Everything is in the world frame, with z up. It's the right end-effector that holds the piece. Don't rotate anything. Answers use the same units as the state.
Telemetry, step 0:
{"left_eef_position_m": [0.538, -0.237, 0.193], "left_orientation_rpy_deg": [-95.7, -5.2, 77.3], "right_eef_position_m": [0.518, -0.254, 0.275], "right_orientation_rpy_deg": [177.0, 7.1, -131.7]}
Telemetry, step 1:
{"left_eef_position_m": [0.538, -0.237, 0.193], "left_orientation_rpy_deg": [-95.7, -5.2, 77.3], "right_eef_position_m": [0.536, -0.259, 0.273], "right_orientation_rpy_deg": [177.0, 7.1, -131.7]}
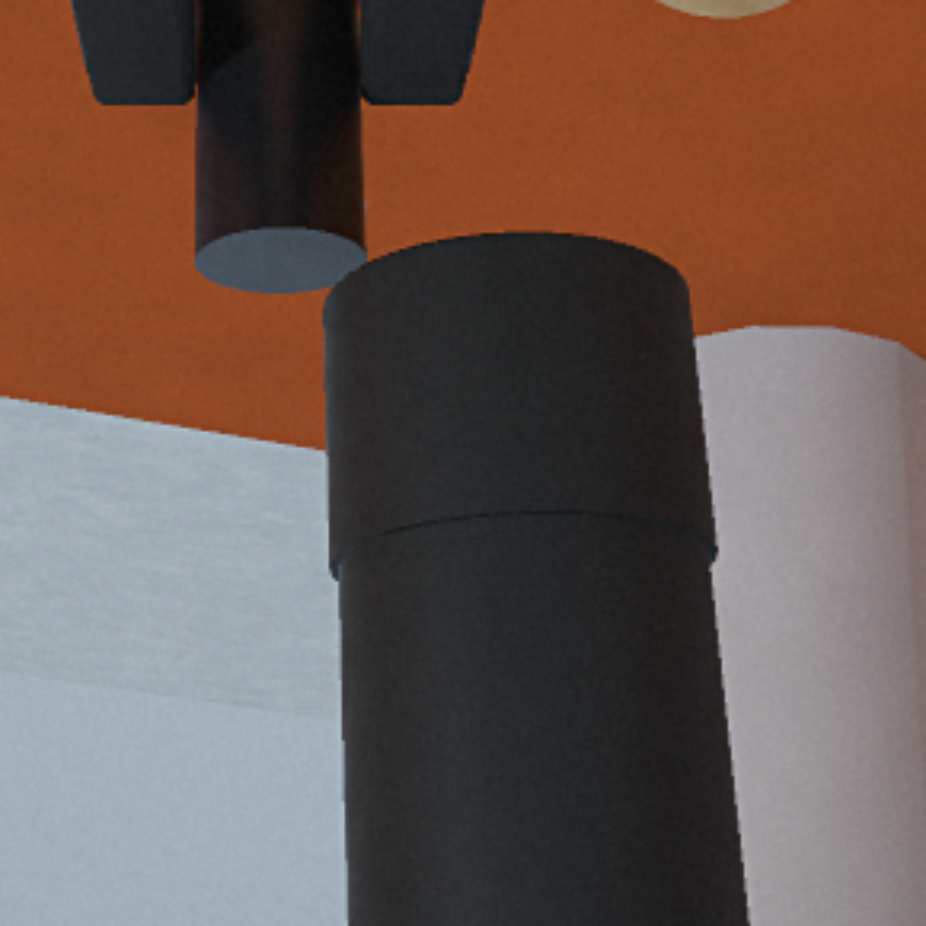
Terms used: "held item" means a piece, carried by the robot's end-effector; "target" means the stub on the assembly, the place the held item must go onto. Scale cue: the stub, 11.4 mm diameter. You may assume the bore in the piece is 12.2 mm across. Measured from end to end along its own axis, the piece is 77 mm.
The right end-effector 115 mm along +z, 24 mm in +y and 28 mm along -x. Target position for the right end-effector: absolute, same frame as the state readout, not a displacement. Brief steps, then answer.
Now at [0.536, -0.259, 0.273]
Move by [-0.028, 0.024, 0.115]
x: 0.536 - 0.028 = 0.508
y: -0.259 + 0.024 = -0.235
z: 0.273 + 0.115 = 0.388
Answer: [0.508, -0.235, 0.388]

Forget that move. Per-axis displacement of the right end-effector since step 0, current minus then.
[0.018, -0.005, -0.002]

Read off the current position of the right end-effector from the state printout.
[0.536, -0.259, 0.273]
